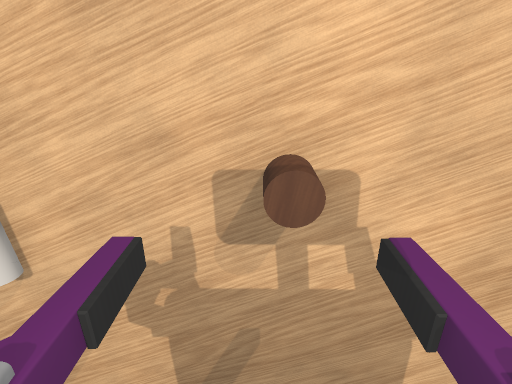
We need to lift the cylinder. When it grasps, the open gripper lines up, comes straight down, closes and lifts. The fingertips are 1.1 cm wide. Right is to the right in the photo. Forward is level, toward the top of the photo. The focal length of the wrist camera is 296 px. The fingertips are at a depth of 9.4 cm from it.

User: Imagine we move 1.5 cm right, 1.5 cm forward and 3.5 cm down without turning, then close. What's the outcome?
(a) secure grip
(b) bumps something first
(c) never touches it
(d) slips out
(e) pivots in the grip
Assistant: a

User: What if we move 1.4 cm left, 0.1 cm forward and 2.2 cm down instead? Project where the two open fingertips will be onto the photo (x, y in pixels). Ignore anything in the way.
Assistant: (128, 217) and (319, 218)

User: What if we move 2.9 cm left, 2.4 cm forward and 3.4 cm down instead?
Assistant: (94, 151) and (281, 151)
